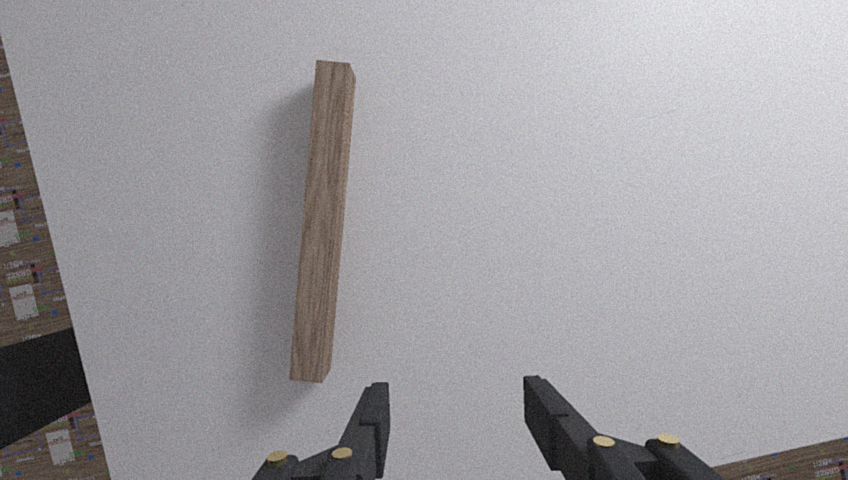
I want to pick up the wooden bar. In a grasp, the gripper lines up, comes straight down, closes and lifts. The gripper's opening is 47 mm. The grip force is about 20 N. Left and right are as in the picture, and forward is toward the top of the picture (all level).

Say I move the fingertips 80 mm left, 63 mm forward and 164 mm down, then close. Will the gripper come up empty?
No.

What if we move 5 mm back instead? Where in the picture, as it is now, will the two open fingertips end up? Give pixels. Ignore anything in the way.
[389, 420] and [523, 414]

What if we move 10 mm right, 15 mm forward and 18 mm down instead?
[417, 349] and [537, 344]

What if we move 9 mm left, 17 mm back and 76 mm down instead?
[382, 377] and [470, 373]

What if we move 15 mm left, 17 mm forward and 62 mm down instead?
[368, 320] and [462, 316]
